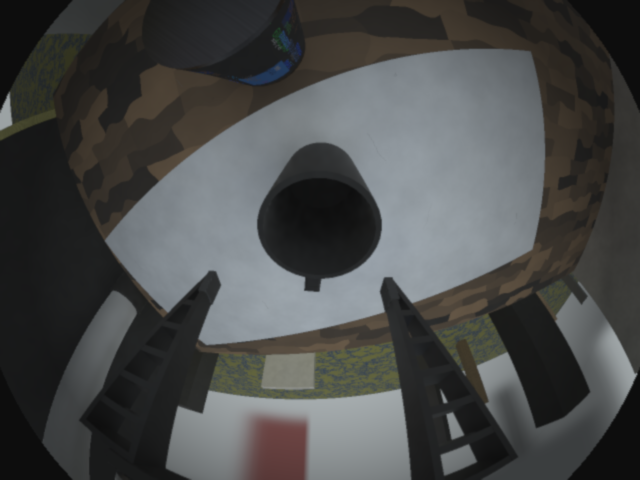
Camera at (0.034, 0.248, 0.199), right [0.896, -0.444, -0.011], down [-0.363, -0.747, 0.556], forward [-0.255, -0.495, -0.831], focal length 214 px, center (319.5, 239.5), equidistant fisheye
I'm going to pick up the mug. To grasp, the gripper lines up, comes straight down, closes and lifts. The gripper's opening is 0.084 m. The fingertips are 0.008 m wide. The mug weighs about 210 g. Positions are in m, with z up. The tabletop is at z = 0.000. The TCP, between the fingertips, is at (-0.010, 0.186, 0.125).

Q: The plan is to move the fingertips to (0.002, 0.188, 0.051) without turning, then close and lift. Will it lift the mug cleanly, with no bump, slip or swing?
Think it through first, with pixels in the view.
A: Open fingertips: (265, 205) and (374, 207)
Their height above the table: 0.051 m
Way in: clear.
The fingers overlap it by 0.050 m from their tips.
Width at the pads: 0.067 m
Once gripped, the pads press on it head-on.
Weight: about 210 g
Center of mass: (319, 202), 0.001 m horizontally from the middle of where it's gripped
The pads can hold that.
Answer: Yes.

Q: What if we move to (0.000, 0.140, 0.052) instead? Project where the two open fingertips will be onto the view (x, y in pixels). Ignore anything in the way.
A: (293, 252) and (388, 254)

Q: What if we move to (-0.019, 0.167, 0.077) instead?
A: (250, 254) and (363, 257)

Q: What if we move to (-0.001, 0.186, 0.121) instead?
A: (232, 268) and (395, 272)

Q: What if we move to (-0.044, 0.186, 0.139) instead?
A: (175, 309) and (319, 325)

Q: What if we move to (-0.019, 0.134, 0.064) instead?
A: (277, 273) and (373, 275)

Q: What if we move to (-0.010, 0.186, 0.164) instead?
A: (190, 340) and (398, 353)

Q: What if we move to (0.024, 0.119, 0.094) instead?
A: (329, 295) and (432, 293)

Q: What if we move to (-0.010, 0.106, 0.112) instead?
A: (297, 334) and (402, 332)
